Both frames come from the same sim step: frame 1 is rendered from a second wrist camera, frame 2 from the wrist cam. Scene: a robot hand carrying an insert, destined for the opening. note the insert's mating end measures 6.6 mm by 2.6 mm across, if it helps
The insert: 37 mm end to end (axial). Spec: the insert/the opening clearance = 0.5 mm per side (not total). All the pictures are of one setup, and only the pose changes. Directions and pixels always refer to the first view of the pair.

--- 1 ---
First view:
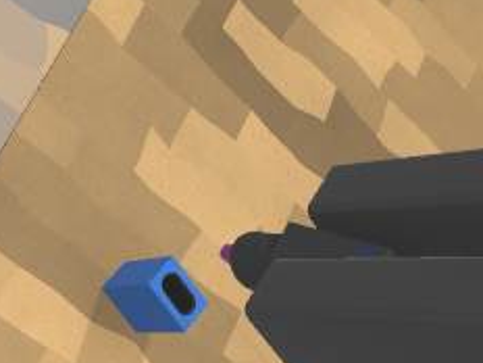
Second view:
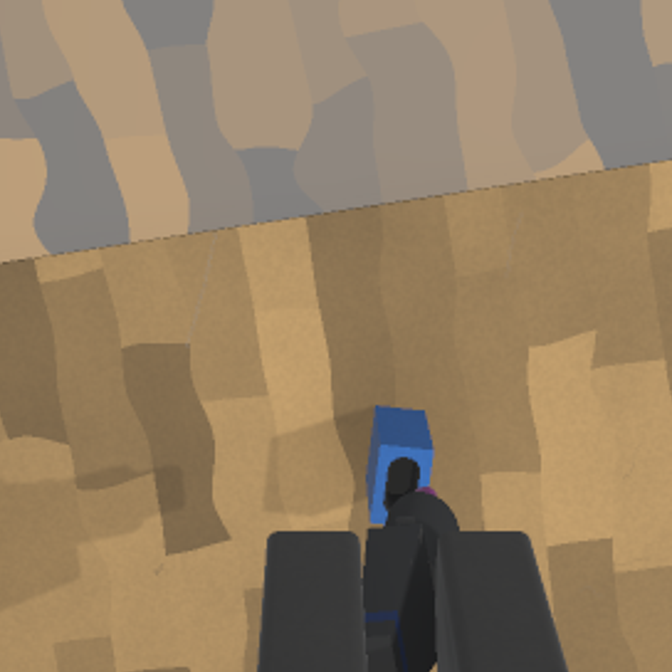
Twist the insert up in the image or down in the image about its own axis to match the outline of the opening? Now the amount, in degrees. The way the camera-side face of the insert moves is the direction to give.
Up, 17°
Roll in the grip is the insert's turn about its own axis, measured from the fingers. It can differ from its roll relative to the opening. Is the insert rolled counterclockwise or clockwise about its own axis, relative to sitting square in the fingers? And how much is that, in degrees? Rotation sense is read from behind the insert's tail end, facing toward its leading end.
Counterclockwise, 10°
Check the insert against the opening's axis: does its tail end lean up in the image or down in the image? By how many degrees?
Down, 7°
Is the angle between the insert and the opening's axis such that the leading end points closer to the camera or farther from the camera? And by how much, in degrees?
Farther, 10°
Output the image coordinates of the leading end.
(236, 259)
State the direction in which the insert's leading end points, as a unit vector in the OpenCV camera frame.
[-0.41, -0.06, 0.91]

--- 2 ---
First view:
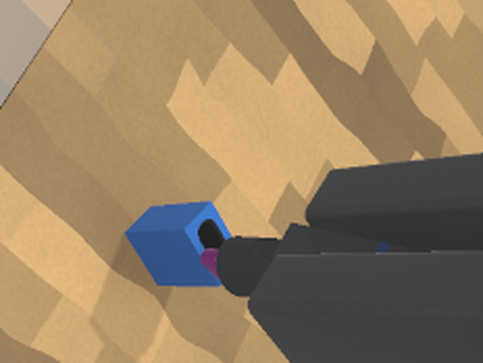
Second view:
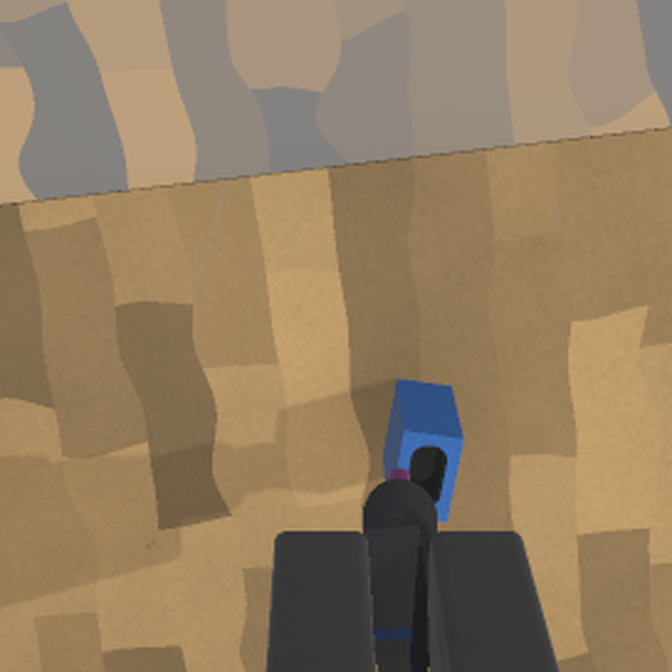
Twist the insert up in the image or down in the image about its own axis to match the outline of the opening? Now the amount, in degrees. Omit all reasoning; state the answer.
Up, 16°
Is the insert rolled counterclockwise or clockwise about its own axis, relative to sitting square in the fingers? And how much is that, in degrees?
Counterclockwise, 7°
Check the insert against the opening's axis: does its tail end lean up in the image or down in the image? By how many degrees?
Down, 2°
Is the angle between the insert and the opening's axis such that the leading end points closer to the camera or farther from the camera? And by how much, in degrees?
Farther, 3°
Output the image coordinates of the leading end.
(214, 265)
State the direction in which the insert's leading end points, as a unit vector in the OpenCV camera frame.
[-0.56, -0.04, 0.83]

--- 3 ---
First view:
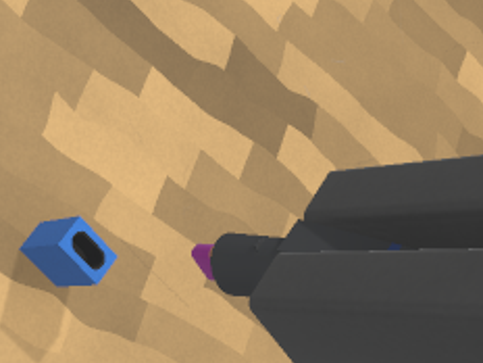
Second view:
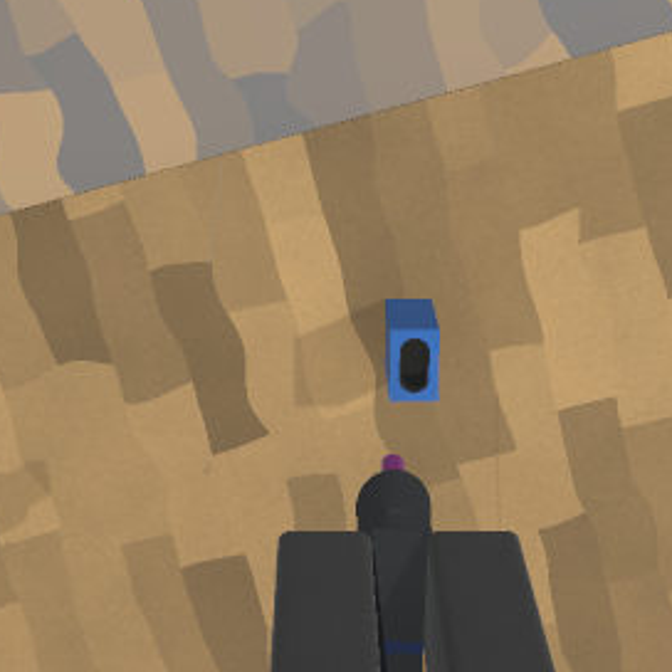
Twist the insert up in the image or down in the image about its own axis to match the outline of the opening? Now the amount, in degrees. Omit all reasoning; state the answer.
Down, 1°
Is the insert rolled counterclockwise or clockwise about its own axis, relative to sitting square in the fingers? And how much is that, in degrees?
Clockwise, 1°
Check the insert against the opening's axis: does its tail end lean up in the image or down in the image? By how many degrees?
Down, 6°
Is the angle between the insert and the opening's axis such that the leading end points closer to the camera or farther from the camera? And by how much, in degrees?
Closer, 4°
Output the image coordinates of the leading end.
(204, 262)
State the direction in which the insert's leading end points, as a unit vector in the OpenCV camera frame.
[-0.63, -0.07, 0.77]

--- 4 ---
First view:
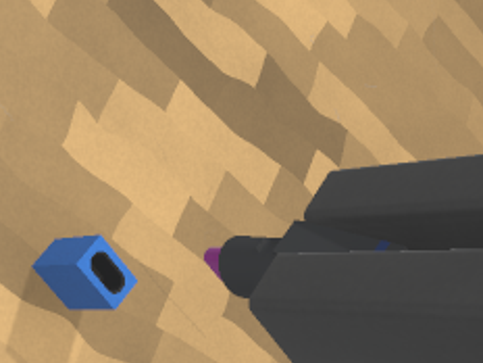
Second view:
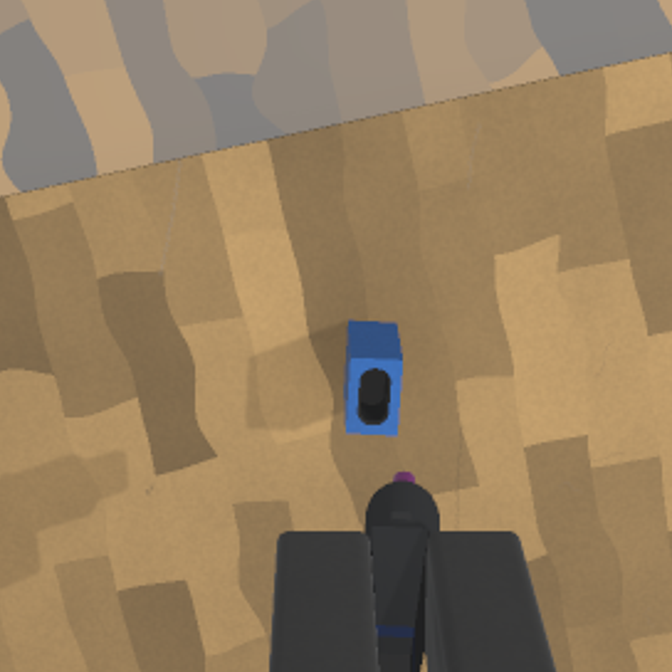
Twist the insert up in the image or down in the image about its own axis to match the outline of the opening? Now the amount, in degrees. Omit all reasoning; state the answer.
Up, 3°
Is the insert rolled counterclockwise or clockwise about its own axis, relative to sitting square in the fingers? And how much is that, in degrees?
0°
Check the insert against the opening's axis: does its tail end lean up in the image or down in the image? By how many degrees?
Down, 4°
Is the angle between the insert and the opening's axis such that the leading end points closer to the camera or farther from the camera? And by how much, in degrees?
Farther, 4°
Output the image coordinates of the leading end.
(217, 265)
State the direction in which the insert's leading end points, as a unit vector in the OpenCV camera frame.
[-0.53, -0.04, 0.84]

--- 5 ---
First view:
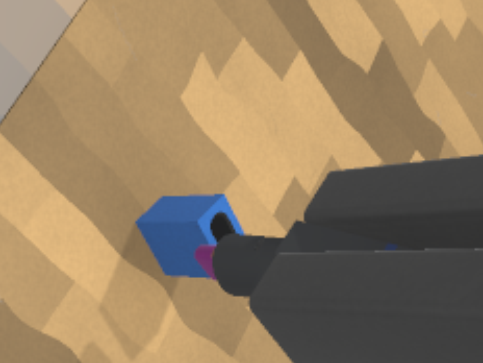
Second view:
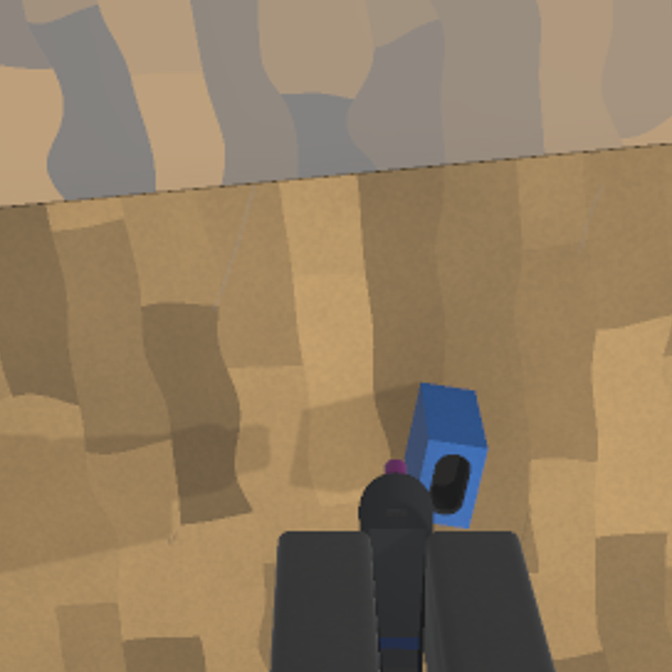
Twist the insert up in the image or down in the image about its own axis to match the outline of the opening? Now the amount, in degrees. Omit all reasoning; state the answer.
Up, 11°
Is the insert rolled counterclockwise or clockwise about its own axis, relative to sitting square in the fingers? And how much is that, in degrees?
Counterclockwise, 1°
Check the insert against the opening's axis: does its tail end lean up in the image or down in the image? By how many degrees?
Down, 1°
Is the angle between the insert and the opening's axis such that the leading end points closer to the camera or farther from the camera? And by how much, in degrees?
Farther, 2°
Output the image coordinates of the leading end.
(207, 262)
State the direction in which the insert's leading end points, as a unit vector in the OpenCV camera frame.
[-0.60, -0.06, 0.79]

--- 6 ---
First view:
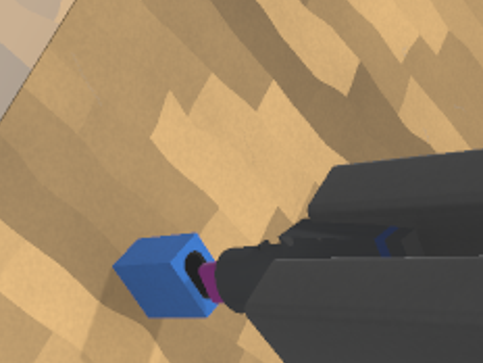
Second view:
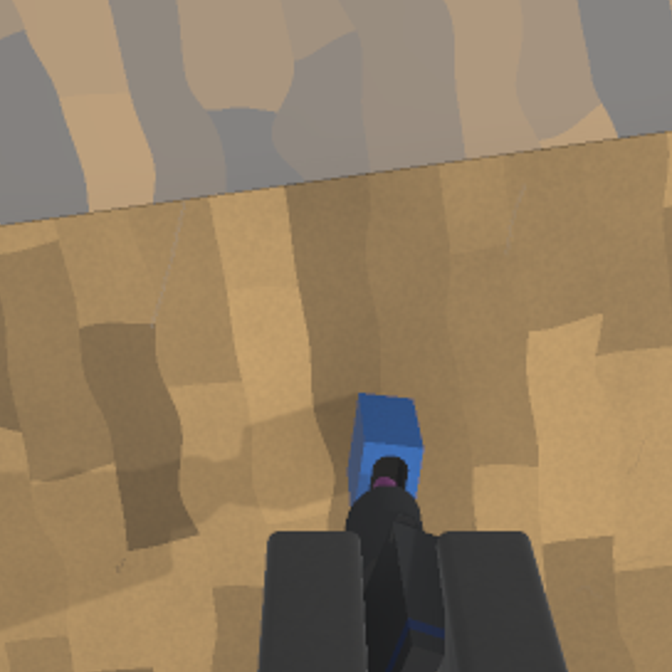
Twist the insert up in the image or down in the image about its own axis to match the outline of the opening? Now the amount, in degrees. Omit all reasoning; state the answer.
Down, 13°
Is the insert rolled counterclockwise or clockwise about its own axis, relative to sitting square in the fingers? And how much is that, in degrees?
Clockwise, 20°
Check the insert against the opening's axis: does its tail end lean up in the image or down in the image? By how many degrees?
Up, 2°
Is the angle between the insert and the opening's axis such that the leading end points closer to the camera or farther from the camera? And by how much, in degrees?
Farther, 1°
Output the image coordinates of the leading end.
(210, 283)
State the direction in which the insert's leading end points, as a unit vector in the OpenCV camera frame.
[-0.58, 0.08, 0.81]
